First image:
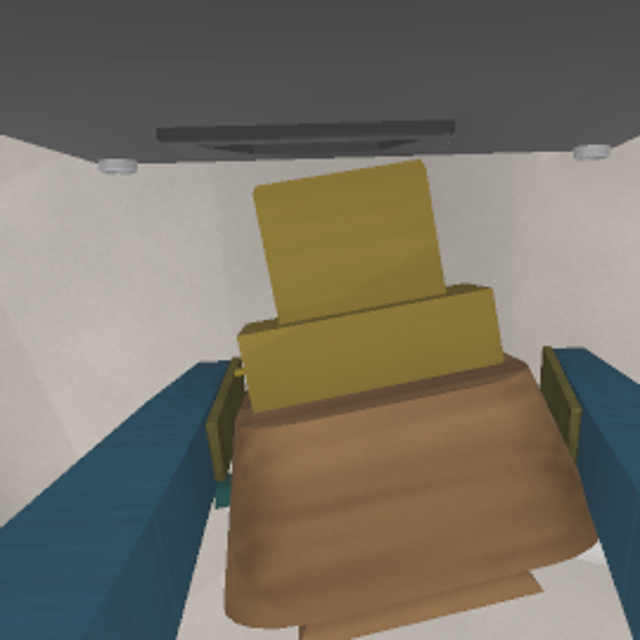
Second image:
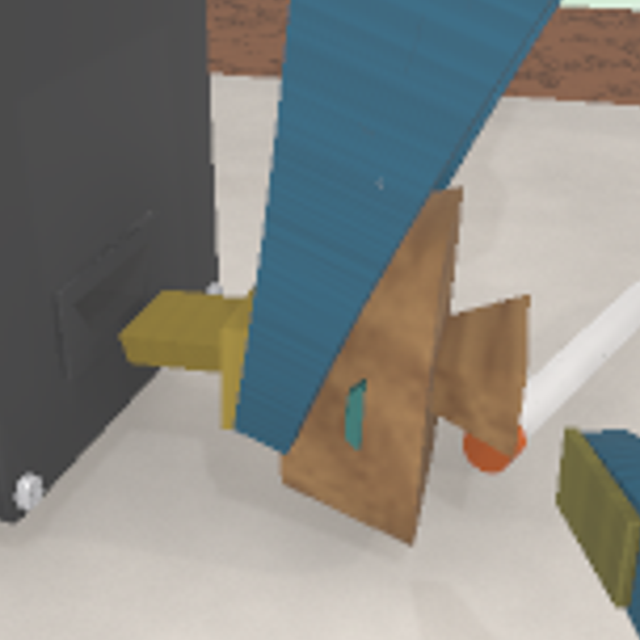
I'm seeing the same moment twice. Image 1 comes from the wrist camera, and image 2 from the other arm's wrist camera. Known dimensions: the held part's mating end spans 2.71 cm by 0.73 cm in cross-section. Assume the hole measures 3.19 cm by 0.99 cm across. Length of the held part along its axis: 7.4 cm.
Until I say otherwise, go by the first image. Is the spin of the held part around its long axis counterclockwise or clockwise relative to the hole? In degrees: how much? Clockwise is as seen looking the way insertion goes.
Clockwise, 6.9 degrees
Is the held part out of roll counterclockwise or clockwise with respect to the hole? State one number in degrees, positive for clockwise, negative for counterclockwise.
6.9
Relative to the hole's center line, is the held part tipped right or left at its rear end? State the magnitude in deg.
Right, 8.1 degrees
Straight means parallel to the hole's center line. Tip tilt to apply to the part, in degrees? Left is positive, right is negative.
-8.1°
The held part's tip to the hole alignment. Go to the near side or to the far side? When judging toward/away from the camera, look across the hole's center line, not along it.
Near side
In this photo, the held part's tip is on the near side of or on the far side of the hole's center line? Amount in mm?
Far side, 8.2 mm
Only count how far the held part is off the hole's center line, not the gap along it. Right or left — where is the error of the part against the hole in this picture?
Right
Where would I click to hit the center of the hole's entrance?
(313, 147)
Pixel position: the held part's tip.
(337, 174)
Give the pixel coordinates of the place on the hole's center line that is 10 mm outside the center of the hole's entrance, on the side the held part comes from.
(317, 217)
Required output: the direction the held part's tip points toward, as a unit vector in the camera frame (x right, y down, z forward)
[-0.17, -0.97, -0.17]
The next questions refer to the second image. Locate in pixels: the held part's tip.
(142, 328)
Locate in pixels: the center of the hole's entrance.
(117, 293)
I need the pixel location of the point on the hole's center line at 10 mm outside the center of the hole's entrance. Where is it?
(164, 300)
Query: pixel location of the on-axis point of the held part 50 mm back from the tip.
(394, 356)
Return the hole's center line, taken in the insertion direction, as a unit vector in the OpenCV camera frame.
[-0.93, -0.18, 0.32]
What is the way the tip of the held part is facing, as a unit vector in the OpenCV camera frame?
[-0.97, -0.13, 0.19]
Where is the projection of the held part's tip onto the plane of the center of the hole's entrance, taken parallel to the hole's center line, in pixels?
(128, 326)
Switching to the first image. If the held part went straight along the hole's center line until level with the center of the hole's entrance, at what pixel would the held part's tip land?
(336, 154)
